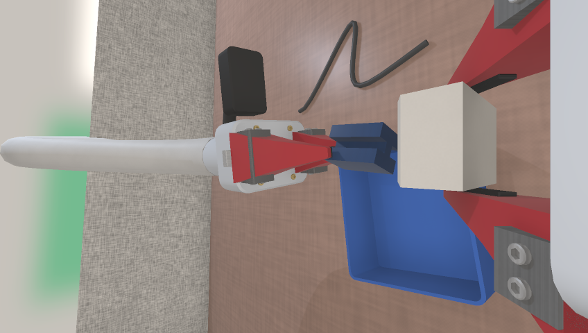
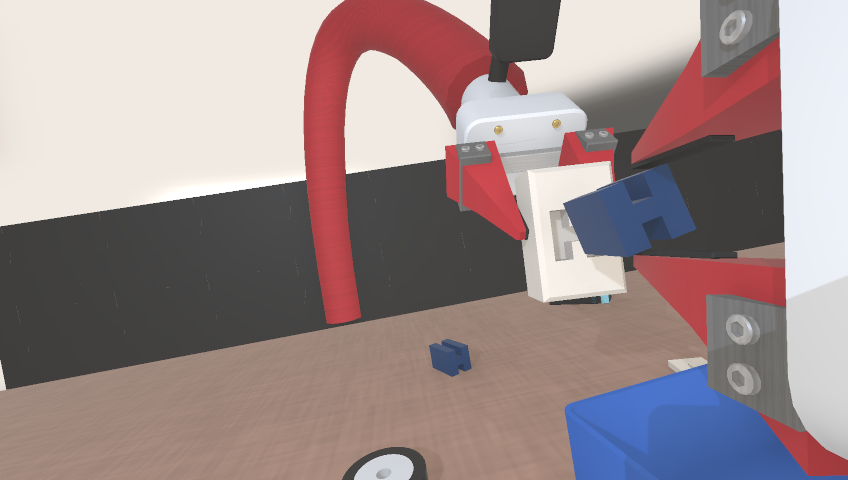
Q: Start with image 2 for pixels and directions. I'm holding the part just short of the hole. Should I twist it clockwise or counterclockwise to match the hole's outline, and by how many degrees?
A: Clockwise, 16 degrees.
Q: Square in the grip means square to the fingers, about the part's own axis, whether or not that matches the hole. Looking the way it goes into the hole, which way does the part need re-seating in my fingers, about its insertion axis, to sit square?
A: Clockwise
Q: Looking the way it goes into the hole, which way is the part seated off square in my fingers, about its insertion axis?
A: Counterclockwise
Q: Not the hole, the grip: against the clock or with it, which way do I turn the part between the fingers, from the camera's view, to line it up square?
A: with
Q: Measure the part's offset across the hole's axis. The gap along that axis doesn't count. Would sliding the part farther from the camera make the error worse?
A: Yes
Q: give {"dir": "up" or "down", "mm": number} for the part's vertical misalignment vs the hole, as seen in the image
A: {"dir": "up", "mm": 5.2}
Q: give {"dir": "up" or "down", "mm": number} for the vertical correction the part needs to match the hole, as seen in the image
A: {"dir": "down", "mm": 5.2}
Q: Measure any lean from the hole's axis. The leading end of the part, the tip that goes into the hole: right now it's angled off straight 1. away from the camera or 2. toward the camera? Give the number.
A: 1
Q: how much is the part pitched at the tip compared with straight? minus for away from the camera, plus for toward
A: -5°
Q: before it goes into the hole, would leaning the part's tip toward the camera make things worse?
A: no
